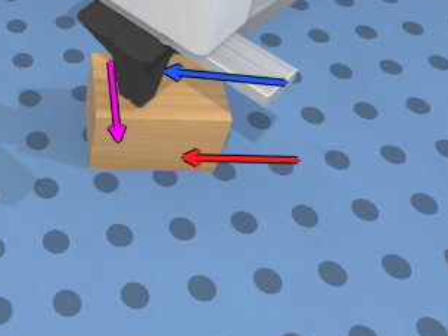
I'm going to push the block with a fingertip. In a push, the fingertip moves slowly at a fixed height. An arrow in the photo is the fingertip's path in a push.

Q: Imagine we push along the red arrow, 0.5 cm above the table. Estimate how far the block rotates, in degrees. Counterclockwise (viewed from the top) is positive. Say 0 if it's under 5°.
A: -32
